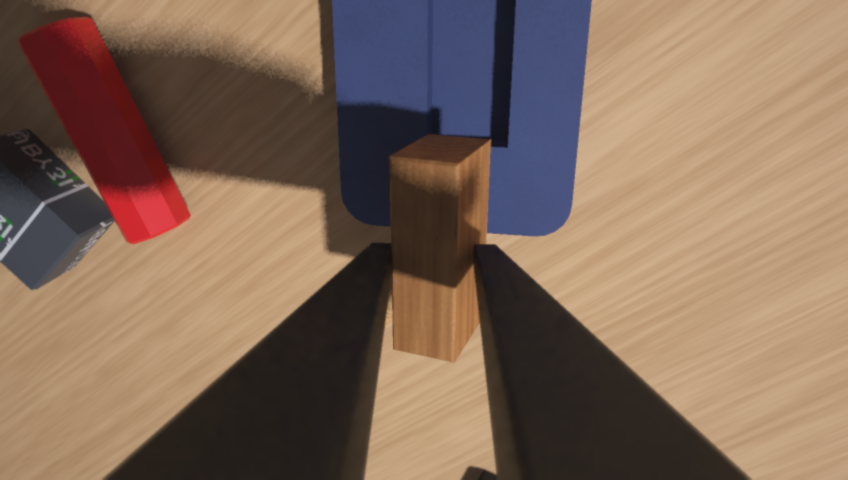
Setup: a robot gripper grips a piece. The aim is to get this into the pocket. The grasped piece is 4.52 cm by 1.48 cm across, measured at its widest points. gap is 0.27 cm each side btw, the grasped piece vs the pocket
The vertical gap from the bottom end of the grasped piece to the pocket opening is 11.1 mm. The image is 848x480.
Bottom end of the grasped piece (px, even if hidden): [457, 228]
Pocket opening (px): [470, 39]
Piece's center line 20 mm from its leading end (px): [427, 259]
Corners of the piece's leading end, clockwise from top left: [432, 136], [489, 141], [481, 314], [430, 304]
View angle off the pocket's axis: 7°
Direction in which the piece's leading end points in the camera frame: [0.37, -0.35, 0.86]
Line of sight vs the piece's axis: 27°
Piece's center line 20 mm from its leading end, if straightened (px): [445, 261]
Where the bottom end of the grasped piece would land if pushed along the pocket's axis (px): [463, 213]

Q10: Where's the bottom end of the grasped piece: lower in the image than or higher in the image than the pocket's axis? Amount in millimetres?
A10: Lower, 43.0 mm

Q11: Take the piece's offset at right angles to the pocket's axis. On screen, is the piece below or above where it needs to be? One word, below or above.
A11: below

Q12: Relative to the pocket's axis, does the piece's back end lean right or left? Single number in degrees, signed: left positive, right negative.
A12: 11

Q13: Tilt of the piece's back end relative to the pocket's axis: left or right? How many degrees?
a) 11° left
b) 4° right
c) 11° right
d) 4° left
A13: a
